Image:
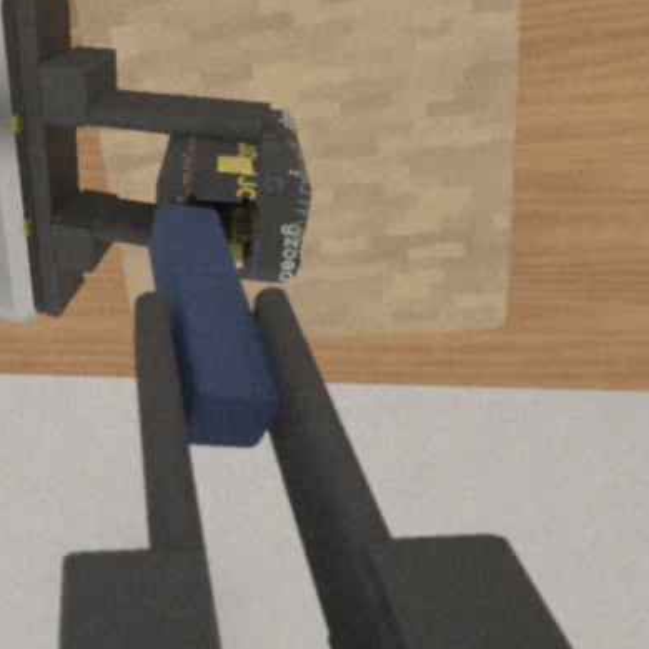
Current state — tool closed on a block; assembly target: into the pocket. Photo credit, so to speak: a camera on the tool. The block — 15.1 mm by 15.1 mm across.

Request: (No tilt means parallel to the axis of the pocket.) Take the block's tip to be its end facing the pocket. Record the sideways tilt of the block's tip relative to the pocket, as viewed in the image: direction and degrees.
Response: Left, 14.0°

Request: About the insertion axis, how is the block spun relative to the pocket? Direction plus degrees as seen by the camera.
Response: CW 12.4°

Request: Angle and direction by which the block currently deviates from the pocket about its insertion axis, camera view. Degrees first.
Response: 12.4° clockwise

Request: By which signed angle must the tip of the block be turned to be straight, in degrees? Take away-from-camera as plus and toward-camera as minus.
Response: +5.7°

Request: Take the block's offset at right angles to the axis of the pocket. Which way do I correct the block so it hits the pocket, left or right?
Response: right

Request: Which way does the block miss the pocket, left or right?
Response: left

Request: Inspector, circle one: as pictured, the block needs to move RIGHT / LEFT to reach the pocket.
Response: Right

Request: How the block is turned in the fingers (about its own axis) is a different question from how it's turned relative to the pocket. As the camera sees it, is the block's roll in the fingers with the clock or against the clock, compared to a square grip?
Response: with the clock

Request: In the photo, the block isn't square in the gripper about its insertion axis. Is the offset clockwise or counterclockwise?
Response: Clockwise

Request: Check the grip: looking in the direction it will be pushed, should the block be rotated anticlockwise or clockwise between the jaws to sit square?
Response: It should be rotated anticlockwise between the jaws.
